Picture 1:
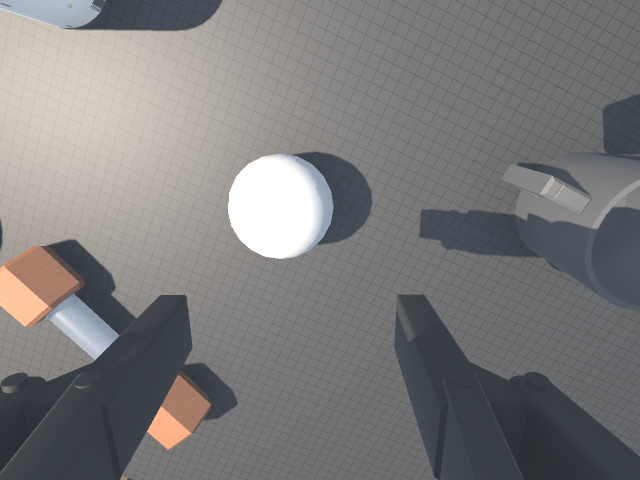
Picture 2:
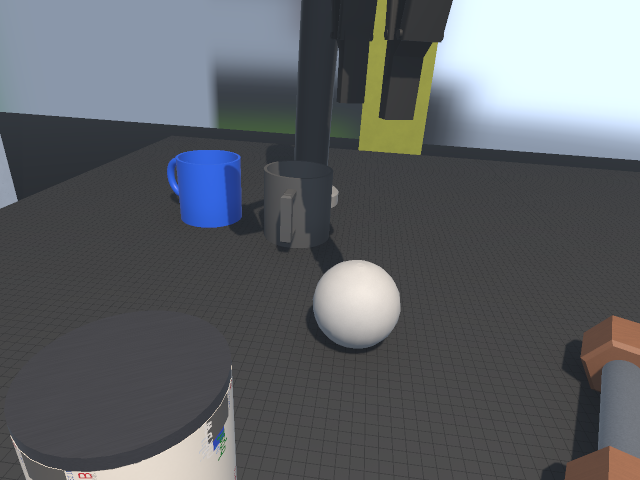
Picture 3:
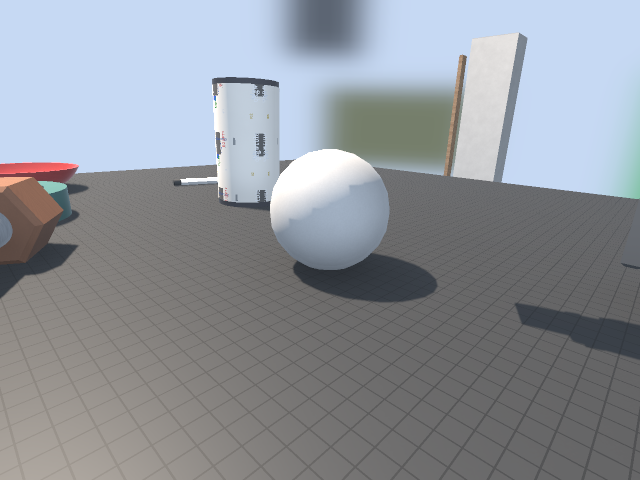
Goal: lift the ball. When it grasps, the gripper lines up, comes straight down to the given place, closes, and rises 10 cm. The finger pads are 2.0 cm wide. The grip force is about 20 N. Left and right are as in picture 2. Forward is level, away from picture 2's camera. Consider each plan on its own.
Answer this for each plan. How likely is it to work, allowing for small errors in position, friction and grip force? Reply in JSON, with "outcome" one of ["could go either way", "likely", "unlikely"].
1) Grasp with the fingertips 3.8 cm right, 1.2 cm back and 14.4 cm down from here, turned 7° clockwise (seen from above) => {"outcome": "unlikely"}
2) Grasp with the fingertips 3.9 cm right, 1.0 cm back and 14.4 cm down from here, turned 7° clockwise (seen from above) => {"outcome": "unlikely"}
